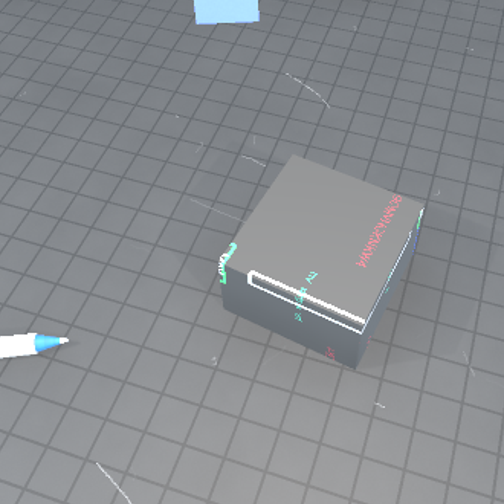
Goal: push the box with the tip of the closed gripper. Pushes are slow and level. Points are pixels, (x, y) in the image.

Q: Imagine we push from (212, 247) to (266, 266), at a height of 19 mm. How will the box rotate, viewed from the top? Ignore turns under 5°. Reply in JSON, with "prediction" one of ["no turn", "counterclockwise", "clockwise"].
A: {"prediction": "counterclockwise"}
